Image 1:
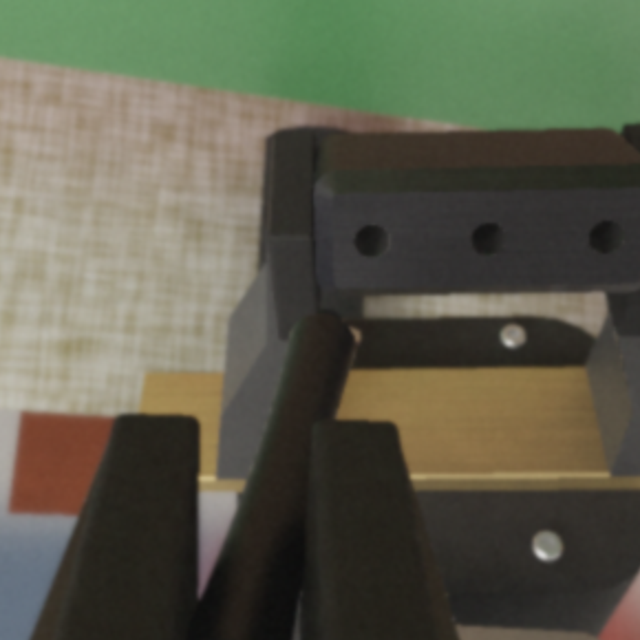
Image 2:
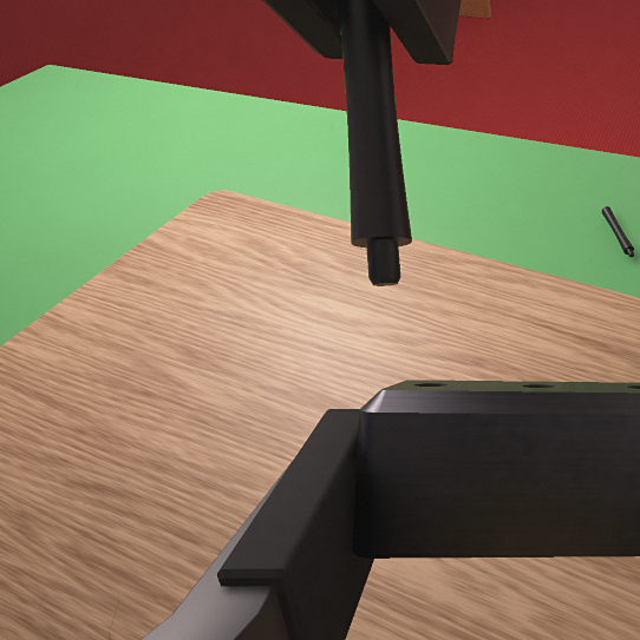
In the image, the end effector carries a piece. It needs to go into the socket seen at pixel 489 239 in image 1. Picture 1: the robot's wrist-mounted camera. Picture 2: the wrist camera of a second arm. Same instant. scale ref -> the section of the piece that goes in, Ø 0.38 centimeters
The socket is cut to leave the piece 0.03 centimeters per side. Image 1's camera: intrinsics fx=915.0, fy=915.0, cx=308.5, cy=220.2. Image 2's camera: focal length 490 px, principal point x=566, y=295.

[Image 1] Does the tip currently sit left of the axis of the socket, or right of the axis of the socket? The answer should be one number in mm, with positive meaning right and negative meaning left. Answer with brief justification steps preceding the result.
Tip at x=329, y=320, socket at x=489, y=239
Gap along the axis ≈ 12.9 mm
Pushed straight in, it lands at x=329, y=272
Its miss has a component of 162.7 px left
Scale that way ≈ 8.11 px/mm
Offset = 162.7 / 8.11 = 20.1 mm
So: -20.1
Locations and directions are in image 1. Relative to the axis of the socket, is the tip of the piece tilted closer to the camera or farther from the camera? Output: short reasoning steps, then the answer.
Tip at x=329, y=320
30 mm back along its center line: x=281, y=489
If it were straight, that would be at x=326, y=492
The difference has a component of 8.2 px closer to the camera
At about 10.22 px/mm, that's 8.2 / 10.22 = 0.8 mm
Its rear end leans asin(0.8 / 30) = 2° that way, so its tip points farther from the camera
So: farther
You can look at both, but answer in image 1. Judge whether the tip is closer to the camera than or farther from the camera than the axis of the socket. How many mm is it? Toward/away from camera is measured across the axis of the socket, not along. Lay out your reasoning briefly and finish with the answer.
Image 1: tip at x=329, y=320, socket at x=489, y=239
Image 2: tip at x=385, y=284, socket at x=538, y=386
Let g be the gap along the axis, d the offset away from image 1's camera, and s the offset to the right in image 1
s ≈ -20.1 mm
In image 1 it looks 2.1 mm out along the axis: 0.41 g + 0.89 d + 0.19 s = 2.1
In image 2 it looks 12.4 mm out along the axis: 0.99 g - 0.11 d + 0.02 s = 12.4
Solving: g = 13.0 mm, d = 0.7 mm
So: farther, 0.7 mm
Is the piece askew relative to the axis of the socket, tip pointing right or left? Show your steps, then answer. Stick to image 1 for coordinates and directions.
Tip at x=329, y=320
30 mm back along its center line: x=281, y=489
If it were straight, that would be at x=326, y=492
The difference has a component of 43.3 px left
At about 12.12 px/mm, that's 43.3 / 12.12 = 3.6 mm
Its rear end leans asin(3.6 / 30) = 7° that way, so its tip points right
So: right
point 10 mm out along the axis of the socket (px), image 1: x=502, y=273
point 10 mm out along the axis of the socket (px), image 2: x=540, y=312
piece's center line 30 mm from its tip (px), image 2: x=367, y=58
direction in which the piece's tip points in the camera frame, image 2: [0.10, 0.99, -0.07]
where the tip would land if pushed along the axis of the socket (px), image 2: x=380, y=387
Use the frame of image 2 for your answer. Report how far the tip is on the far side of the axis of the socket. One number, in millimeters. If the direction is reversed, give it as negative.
-1.2
